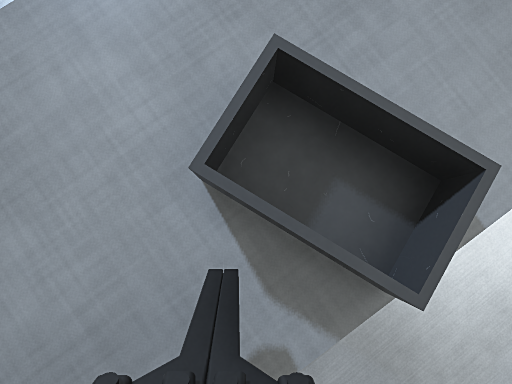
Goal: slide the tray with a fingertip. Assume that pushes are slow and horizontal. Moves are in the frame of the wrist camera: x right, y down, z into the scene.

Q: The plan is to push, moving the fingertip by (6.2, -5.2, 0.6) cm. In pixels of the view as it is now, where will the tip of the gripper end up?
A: (385, 151)

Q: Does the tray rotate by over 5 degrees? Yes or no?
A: Yes

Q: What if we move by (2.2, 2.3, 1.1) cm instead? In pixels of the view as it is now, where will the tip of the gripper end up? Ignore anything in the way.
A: (280, 339)

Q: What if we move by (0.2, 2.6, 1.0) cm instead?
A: (232, 349)
